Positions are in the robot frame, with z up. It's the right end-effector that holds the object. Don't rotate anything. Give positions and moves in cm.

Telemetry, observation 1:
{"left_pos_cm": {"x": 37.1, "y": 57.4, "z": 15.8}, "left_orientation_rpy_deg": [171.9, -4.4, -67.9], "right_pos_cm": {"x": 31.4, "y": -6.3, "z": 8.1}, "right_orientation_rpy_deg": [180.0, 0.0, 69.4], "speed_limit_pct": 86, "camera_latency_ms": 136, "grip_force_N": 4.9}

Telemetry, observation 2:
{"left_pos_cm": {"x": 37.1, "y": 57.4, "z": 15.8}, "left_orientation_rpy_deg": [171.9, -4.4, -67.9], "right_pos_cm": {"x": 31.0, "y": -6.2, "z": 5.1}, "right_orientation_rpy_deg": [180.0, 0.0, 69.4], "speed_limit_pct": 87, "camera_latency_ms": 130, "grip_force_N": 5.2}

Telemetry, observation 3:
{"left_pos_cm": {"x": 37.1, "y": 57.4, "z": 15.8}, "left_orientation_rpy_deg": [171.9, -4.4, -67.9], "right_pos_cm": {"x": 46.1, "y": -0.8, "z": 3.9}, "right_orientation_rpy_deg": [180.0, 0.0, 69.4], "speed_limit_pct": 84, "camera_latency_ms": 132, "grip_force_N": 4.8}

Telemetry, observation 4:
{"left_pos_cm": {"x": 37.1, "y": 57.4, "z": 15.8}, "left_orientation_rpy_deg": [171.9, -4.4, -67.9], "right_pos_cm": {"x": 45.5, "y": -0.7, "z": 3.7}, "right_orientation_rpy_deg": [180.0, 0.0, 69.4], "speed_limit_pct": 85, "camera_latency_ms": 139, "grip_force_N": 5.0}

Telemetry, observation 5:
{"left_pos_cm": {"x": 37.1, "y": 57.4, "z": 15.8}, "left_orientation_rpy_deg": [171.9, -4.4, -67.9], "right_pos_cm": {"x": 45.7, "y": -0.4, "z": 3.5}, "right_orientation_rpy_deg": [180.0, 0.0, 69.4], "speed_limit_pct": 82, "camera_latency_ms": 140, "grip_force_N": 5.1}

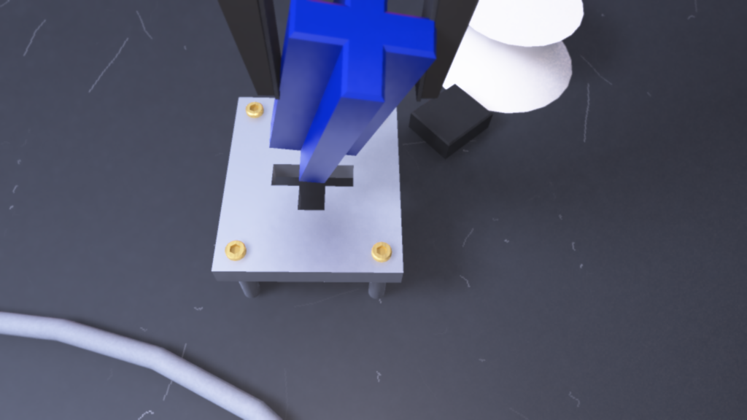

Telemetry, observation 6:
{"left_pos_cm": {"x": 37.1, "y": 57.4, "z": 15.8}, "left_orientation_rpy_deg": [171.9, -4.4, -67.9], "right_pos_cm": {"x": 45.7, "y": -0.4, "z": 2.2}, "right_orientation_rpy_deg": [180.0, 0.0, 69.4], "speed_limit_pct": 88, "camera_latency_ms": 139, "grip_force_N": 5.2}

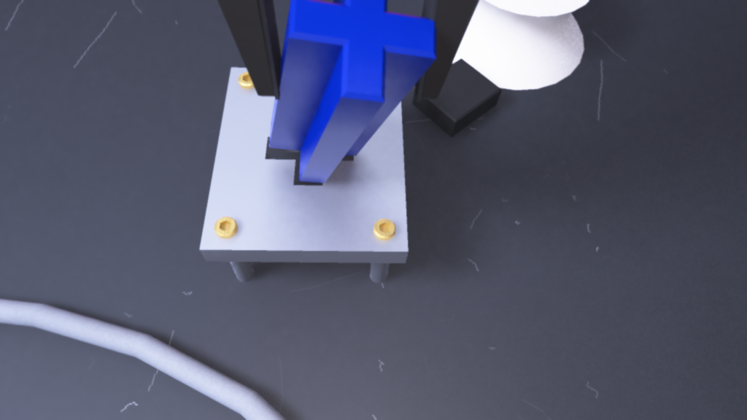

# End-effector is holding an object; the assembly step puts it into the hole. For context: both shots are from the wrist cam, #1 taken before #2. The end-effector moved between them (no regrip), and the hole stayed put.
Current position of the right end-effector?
{"x": 45.7, "y": -0.4, "z": 2.2}
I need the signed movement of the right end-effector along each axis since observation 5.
{"x": 0.0, "y": 0.0, "z": -1.3}
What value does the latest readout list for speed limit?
88%
